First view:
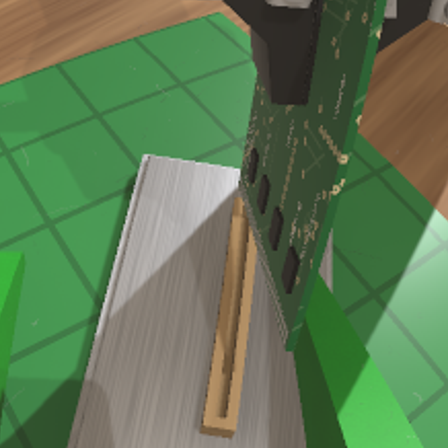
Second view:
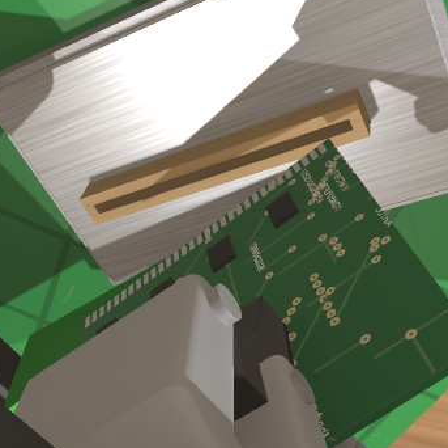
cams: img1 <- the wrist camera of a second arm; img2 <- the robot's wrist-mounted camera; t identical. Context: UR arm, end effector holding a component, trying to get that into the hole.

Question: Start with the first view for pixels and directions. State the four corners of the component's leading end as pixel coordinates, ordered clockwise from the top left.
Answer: [238, 188], [244, 188], [291, 348], [284, 348]
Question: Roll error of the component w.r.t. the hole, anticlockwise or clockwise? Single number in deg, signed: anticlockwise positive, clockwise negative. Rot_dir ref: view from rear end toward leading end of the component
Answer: 11
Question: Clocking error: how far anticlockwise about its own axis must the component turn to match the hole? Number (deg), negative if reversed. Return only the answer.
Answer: -11
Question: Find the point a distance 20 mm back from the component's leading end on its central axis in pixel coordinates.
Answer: [277, 178]
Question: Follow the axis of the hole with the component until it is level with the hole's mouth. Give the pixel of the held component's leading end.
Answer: [246, 300]
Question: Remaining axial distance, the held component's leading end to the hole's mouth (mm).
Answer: 21.9 mm
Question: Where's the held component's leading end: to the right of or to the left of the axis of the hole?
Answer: Right
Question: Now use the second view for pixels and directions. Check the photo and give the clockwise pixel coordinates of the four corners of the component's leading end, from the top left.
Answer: [84, 318], [323, 141], [328, 147], [89, 322]
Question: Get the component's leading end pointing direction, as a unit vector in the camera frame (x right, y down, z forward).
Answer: [-0.13, -0.51, 0.85]
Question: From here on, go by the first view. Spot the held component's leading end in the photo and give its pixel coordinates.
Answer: [261, 254]
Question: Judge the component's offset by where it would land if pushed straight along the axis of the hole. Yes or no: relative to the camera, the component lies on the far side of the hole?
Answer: Yes
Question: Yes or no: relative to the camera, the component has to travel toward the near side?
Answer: Yes
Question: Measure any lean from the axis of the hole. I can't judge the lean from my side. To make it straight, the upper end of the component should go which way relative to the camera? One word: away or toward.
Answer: toward
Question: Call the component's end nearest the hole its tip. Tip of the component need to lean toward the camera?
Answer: No
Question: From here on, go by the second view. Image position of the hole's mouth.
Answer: [213, 170]
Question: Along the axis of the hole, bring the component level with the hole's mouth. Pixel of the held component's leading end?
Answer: [220, 179]
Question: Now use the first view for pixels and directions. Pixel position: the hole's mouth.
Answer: [236, 300]
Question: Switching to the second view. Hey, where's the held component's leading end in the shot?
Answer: [201, 236]
